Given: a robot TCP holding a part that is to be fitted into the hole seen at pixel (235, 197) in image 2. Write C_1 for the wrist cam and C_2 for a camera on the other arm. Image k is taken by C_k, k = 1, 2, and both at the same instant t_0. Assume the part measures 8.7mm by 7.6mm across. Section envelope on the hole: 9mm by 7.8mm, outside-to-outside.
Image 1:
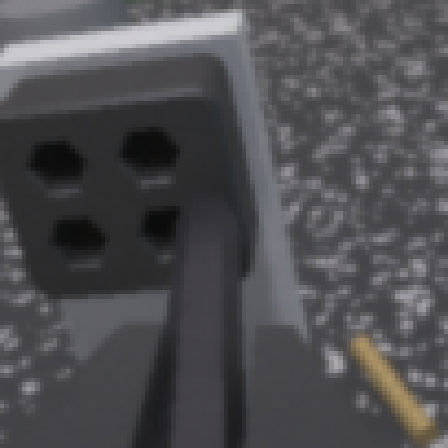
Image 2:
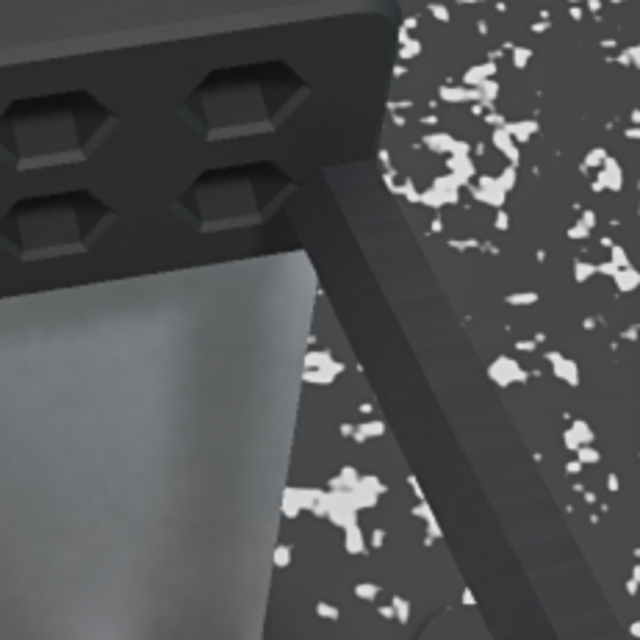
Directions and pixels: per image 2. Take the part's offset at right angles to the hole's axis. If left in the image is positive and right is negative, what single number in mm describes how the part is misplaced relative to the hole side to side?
-7.3 mm

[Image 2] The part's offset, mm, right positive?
7.3 mm

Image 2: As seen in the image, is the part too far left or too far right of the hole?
Too far right

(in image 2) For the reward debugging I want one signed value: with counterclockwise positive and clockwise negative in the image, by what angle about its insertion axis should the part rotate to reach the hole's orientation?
10°

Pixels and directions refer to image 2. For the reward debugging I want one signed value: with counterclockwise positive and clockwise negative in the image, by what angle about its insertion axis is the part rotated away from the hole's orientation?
-10°

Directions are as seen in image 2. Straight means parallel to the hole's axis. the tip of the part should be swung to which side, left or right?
right

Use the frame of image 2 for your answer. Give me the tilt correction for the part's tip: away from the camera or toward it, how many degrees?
Toward the camera, 5°

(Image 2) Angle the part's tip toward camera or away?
toward

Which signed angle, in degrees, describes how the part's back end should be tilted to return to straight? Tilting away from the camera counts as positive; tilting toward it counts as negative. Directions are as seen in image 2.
+5°

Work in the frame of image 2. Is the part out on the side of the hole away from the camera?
No

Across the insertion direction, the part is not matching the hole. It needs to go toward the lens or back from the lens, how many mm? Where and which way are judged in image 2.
Back from the lens, 1.7 mm.

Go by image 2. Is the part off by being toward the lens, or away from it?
Toward the lens, 1.7 mm.
